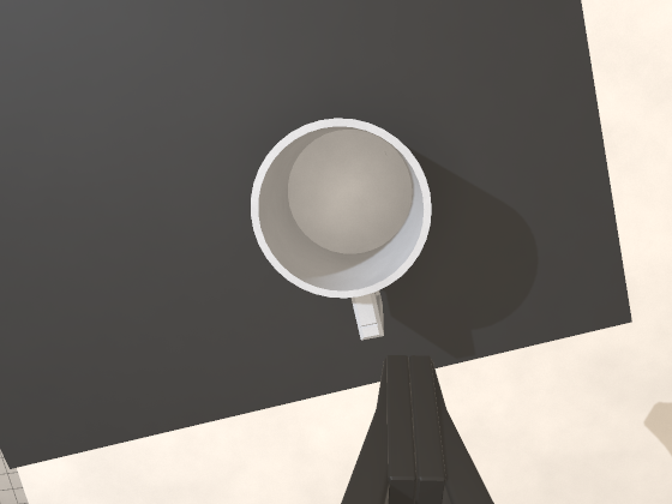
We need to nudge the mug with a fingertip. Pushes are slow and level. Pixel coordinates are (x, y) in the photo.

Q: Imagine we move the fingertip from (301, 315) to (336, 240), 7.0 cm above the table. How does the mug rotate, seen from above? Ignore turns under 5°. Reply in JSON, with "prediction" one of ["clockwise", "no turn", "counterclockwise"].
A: {"prediction": "no turn"}
